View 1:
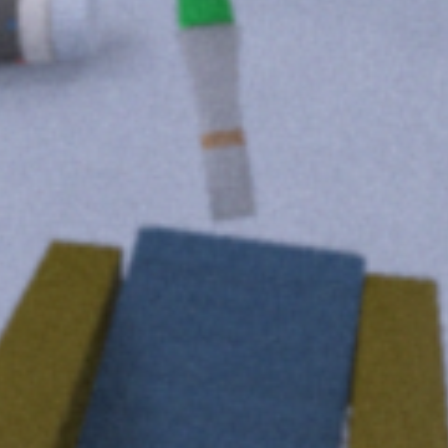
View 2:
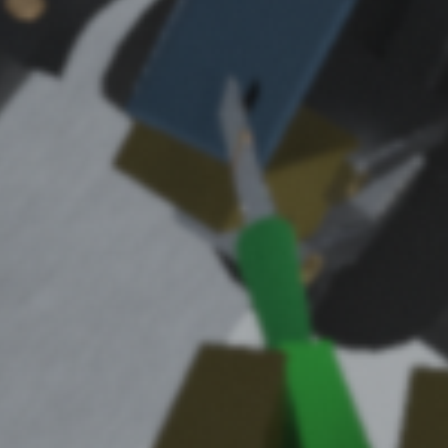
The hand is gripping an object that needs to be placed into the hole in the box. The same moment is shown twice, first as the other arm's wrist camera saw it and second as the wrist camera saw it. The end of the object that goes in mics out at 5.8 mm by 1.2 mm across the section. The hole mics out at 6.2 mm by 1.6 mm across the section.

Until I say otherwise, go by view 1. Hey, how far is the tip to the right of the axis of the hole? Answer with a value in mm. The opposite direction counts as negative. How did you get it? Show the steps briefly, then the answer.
Tip at (236,218), hole at (213,254)
Gap along the axis ≈ 6.8 mm
Pushed straight in, it lands at (224,267)
Its miss has a component of 13.7 px to the right
Scale that way ≈ 8.44 px/mm
Offset = 13.7 / 8.44 = 1.6 mm
So: 1.6
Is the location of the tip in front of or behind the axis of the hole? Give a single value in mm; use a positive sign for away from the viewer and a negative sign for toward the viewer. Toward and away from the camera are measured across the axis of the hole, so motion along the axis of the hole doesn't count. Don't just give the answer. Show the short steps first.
View 1: tip at (236,218), hole at (213,254)
View 2: tip at (229,95), hole at (248,102)
Let g be the gap along the axis, d the offset away from view 1's camera, and s the offset to the right in view 1
s ≈ 1.6 mm
In view 1 it looks 4.7 mm out along the axis: 0.87 g - 0.48 d = 4.7
In view 2 it looks -2.3 mm across the axis (right is positive): -0.98 d + 0.18 s = -2.3
Solving: g = 6.9 mm, d = 2.6 mm
So: 2.6
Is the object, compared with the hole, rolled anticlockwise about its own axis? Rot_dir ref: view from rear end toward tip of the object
yes
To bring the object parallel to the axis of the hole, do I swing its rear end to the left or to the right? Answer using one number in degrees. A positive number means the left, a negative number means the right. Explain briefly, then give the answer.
Tip at (236,218)
20 mm back along its center line: (212,61)
If it were straight, that would be at (265,87)
The difference has a component of 56.9 px to the left
At about 7.71 px/mm, that's 56.9 / 7.71 = 7.4 mm
Its rear end leans asin(7.4 / 20) = 22° that way, so its tip points to the right
So: -22
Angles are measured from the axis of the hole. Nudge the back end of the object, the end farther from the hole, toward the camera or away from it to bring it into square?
Away from it
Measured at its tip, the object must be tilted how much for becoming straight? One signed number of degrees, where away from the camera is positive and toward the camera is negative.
-22°
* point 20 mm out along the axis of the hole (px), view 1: (246,115)
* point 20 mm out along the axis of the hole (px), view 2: (241,143)
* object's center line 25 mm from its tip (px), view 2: (265,245)
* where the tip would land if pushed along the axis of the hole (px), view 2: (232,83)
